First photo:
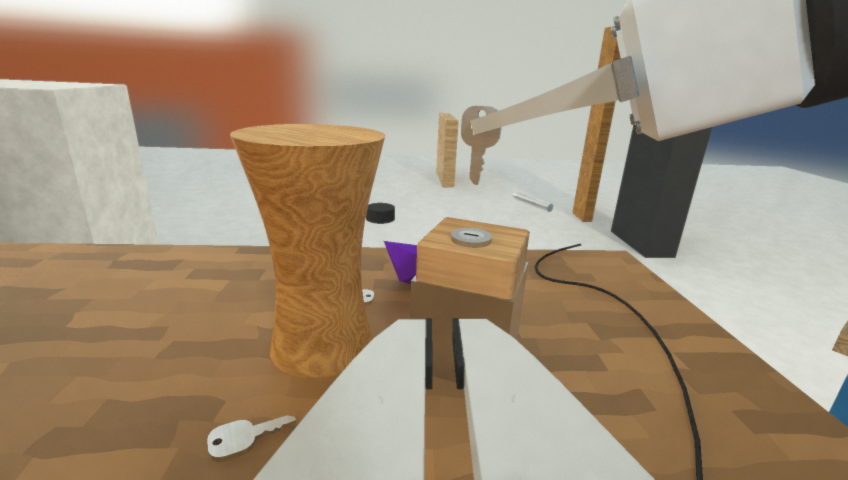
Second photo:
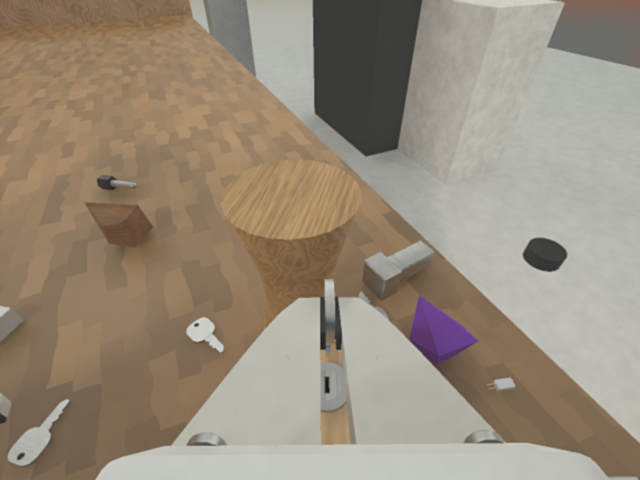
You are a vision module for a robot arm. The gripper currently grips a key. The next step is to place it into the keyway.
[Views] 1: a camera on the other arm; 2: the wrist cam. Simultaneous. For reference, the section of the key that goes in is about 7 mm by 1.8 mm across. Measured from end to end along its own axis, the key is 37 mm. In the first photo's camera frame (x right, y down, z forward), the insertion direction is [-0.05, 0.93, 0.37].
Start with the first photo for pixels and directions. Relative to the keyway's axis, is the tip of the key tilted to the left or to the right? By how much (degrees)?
0°
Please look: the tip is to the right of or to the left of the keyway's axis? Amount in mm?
Right, 0.2 mm
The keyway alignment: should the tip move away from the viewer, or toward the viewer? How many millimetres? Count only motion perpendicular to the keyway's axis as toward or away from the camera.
Away, 0.1 mm
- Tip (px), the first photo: [476, 184]
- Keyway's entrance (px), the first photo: [471, 234]
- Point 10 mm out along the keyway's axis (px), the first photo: [473, 216]
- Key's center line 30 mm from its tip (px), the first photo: [481, 121]
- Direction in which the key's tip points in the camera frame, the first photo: [-0.05, 0.93, 0.37]
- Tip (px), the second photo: [327, 354]
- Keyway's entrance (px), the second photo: [327, 384]
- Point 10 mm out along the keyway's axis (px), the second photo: [327, 374]
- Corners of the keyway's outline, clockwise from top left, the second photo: [324, 376], [329, 376], [329, 393], [324, 393]
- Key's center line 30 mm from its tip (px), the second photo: [329, 306]
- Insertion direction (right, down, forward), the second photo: [0.00, 0.74, 0.67]
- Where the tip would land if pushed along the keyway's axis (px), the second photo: [327, 385]
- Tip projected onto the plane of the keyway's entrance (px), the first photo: [471, 234]
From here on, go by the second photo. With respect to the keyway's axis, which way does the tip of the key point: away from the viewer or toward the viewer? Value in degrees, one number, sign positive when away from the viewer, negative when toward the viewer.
0
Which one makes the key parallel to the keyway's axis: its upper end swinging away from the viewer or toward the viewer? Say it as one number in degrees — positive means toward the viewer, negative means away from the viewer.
0
